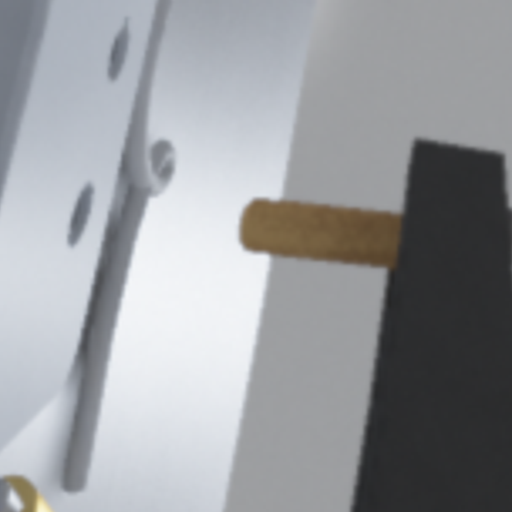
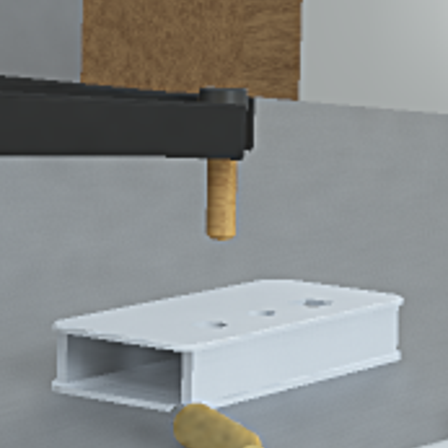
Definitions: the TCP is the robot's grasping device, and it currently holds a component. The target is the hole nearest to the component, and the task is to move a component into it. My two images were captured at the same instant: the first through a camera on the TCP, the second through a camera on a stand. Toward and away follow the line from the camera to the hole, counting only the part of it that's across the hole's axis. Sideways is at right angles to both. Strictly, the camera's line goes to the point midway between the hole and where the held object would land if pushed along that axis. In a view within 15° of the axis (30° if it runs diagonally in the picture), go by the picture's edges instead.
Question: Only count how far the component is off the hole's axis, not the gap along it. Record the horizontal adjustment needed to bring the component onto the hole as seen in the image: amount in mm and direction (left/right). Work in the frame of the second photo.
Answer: 2.3 mm left

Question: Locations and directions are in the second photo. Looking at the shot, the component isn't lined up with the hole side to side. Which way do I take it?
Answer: Left

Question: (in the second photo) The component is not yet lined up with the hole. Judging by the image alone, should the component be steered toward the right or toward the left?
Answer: Toward the left

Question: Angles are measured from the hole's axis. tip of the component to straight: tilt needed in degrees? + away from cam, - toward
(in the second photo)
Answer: +4°
